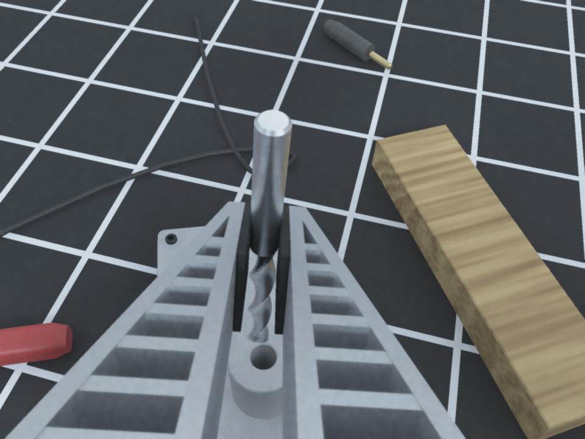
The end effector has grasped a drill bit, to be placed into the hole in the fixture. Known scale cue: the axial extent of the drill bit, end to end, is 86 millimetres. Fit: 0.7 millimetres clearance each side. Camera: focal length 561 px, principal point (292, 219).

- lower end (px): (257, 338)
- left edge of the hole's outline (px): (250, 357)
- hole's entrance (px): (263, 356)
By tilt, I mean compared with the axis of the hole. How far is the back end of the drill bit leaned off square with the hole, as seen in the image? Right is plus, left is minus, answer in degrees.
3°
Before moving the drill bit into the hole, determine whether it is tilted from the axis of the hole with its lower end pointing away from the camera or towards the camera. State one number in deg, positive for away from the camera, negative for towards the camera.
0
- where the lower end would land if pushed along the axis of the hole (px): (258, 350)
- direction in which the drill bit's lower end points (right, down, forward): [-0.08, 0.61, 0.78]
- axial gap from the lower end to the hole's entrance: 8.8 mm
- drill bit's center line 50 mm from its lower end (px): (264, 238)
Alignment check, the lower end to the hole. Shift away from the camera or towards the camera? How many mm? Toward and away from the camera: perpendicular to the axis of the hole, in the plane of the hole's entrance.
towards, 2.1 mm
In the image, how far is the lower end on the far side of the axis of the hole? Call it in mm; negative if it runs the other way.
2.1
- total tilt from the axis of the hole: 3 degrees
